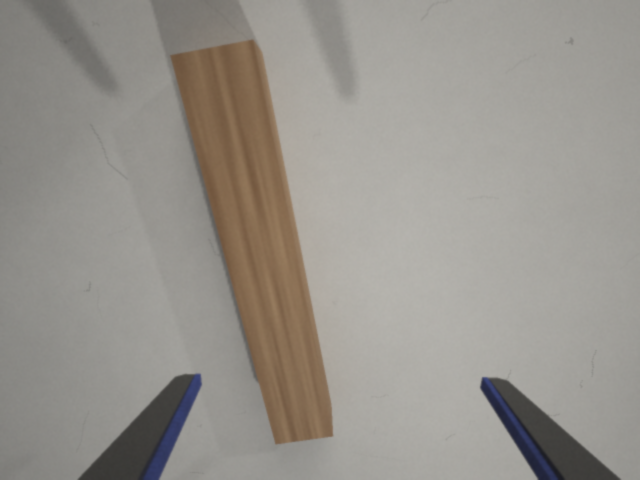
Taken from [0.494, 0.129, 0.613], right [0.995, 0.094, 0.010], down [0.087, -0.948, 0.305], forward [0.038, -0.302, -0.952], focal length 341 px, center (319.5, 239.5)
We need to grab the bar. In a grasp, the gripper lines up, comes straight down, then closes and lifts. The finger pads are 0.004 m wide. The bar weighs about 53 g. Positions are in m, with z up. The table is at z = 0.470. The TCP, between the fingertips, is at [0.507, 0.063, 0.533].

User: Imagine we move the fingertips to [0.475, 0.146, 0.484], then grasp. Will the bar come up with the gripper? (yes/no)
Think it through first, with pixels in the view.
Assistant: Open fingertips: [149, 69] and [380, 75]
Their height above the table: 0.014 m
Way in: clear.
The fingers overlap it by 0.006 m from their tips.
Width at the pads: 0.027 m
Once gripped, the pads press on it about 5° from head-on.
Weight: about 53 g
Center of mass: [269, 271], 0.076 m horizontally from the middle of where it's gripped
The pads can hold that.
Answer: yes

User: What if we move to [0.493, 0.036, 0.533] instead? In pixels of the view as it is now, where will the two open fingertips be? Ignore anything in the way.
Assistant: [153, 447] and [413, 450]

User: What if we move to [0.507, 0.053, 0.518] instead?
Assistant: [216, 372] and [453, 374]

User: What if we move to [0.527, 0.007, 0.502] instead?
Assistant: [273, 440] and [461, 442]
